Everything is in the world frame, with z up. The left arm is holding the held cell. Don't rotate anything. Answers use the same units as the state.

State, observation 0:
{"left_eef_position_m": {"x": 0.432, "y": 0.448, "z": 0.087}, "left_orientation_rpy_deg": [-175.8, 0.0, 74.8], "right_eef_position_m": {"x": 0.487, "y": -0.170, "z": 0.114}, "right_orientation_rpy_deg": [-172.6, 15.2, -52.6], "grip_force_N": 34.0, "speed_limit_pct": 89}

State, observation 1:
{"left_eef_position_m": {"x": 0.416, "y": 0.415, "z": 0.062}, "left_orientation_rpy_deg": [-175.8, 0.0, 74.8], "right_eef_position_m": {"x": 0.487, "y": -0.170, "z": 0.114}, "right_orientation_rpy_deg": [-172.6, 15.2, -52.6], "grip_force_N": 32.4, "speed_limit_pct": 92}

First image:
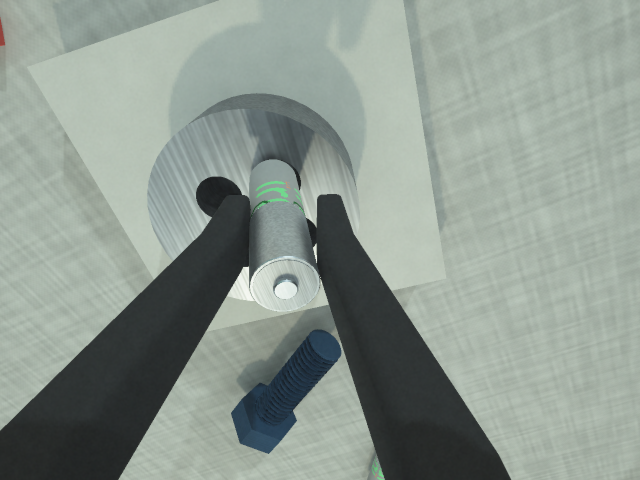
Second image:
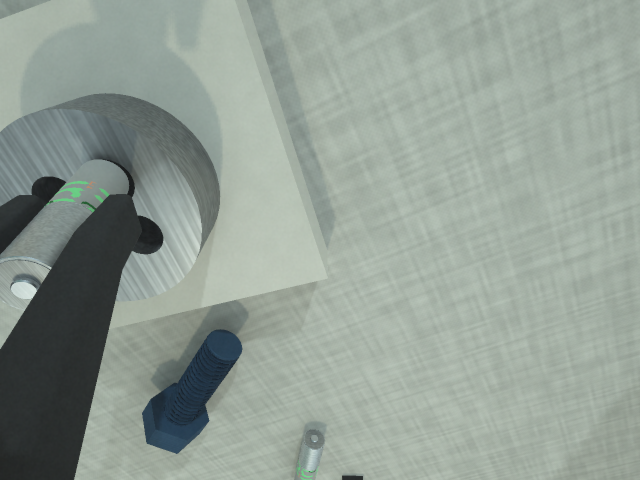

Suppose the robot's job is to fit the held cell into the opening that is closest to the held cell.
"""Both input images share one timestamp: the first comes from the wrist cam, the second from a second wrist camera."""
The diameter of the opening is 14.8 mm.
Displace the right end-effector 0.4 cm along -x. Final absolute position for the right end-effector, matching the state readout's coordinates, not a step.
{"x": 0.483, "y": -0.170, "z": 0.114}
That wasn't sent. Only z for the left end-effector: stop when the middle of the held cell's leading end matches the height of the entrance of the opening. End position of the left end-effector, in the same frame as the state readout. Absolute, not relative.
{"x": 0.416, "y": 0.415, "z": 0.061}
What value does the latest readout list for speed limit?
92%
